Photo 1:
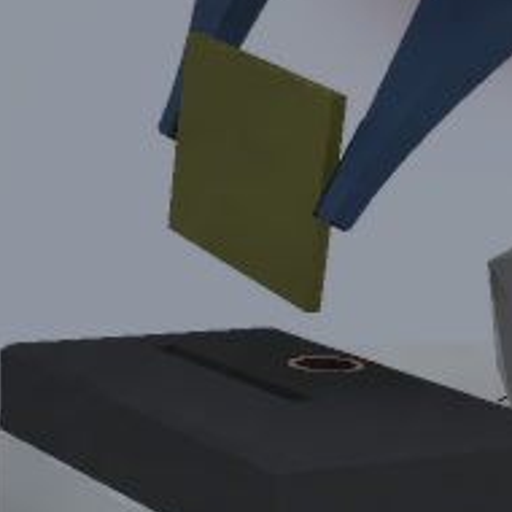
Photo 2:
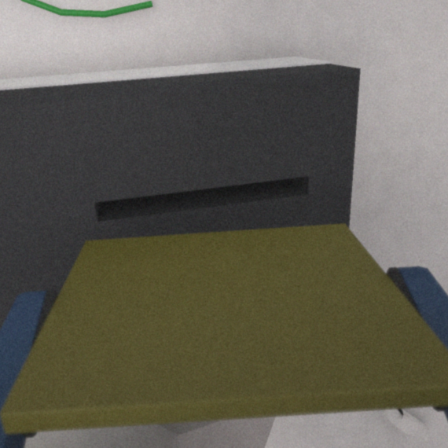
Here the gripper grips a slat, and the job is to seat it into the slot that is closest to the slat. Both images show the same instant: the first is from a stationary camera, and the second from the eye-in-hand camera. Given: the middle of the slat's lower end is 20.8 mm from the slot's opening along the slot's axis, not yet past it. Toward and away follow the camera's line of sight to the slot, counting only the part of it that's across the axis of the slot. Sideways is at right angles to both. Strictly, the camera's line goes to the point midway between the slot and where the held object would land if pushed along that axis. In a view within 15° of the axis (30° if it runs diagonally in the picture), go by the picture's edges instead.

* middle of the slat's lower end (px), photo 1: [239, 268]
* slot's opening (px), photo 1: [229, 371]
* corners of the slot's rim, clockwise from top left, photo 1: [151, 346], [173, 345], [317, 400], [293, 402]
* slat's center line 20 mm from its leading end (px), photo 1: [251, 167]
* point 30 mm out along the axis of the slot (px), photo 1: [236, 219]
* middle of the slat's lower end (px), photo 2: [215, 238]
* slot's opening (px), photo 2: [206, 198]
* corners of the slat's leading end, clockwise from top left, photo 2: [86, 240], [344, 223], [343, 236], [88, 253]
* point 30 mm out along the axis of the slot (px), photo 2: [237, 260]
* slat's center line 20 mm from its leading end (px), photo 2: [223, 298]
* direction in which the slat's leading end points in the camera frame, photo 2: [-0.02, -0.31, 0.95]
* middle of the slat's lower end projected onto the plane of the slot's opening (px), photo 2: [197, 199]
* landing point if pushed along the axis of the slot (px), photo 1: [235, 374]
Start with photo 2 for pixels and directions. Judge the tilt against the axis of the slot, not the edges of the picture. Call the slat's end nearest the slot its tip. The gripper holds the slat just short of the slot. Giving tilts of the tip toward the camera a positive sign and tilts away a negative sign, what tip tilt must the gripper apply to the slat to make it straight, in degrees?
+3.9°
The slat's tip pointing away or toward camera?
away
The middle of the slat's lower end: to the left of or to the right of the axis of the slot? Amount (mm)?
left, 2.1 mm
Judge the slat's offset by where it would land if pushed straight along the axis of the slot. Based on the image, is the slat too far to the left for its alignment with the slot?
Yes
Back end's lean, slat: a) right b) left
b
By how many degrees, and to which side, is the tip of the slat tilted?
8.1° to the right
